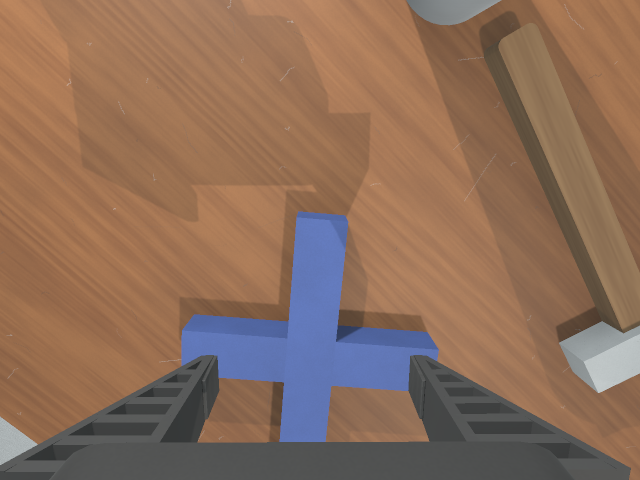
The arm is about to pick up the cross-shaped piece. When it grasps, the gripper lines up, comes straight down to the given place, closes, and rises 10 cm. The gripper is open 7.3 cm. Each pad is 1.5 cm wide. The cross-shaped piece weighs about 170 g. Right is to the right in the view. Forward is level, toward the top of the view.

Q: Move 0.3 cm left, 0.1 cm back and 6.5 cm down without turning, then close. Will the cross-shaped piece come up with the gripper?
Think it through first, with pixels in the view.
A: Open fingertips: (241, 309) and (375, 310)
Their height above the table: 2.9 cm
Way in: clear.
Between the pads: nothing. They close 0.6 cm short of it.
Answer: No

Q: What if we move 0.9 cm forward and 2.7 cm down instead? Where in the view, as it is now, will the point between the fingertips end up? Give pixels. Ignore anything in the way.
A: (314, 321)

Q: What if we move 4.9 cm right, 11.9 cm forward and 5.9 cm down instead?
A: (418, 74)
